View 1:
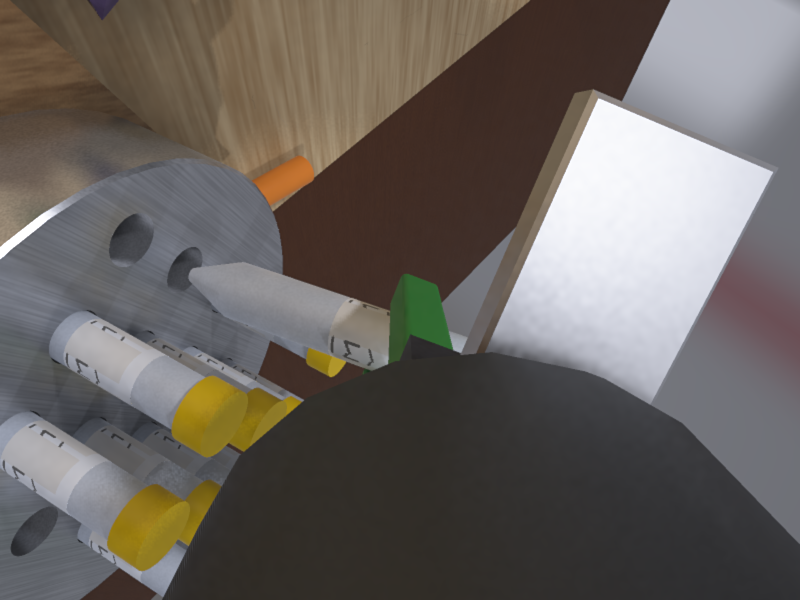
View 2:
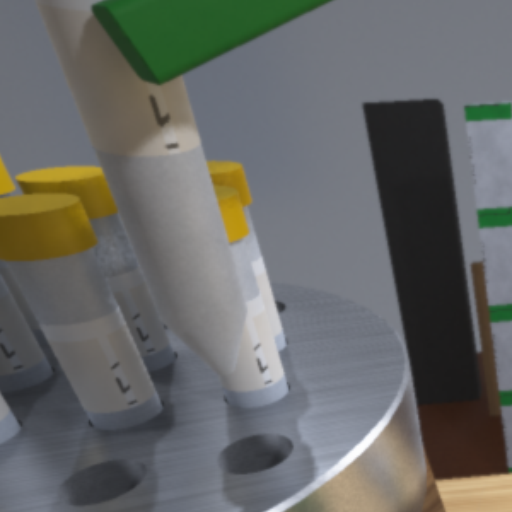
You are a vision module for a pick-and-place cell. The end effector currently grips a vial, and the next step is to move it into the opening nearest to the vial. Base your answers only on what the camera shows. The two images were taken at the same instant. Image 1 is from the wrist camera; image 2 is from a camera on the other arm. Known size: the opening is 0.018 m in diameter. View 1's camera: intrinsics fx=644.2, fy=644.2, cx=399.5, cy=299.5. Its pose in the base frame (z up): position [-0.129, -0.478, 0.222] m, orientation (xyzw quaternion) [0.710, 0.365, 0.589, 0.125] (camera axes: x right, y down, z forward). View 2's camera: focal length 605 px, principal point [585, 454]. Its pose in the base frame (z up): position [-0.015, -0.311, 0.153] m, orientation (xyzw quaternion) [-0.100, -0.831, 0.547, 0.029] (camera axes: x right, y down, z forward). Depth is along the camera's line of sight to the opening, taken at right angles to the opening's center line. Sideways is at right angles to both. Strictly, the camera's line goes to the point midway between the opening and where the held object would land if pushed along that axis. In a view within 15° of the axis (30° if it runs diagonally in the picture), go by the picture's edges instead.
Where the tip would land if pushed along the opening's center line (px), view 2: [253, 451]
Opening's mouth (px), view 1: [132, 240]
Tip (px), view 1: [193, 274]
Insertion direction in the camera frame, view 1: [-0.87, -0.42, 0.25]
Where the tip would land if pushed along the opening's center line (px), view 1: [131, 243]
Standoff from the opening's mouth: 23.7 mm

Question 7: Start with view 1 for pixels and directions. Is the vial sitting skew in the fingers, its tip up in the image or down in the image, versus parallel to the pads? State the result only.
Down
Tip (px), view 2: [224, 370]

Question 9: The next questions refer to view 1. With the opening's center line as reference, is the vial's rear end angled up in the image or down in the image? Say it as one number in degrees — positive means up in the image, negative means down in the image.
7

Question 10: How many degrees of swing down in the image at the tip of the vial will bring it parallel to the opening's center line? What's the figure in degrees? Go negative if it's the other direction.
-7

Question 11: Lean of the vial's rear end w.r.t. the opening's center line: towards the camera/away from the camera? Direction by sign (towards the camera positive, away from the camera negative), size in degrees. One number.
2

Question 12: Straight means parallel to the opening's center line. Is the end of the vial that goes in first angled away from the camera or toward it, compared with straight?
away
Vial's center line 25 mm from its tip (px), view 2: [191, 270]
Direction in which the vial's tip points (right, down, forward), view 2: [-0.11, 0.75, 0.66]
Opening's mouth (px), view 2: [255, 453]
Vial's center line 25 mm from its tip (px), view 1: [265, 300]

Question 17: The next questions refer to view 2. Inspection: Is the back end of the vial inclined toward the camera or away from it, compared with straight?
The back end is inclined 7° toward the camera.

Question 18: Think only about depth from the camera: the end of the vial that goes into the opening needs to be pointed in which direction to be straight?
Toward the camera
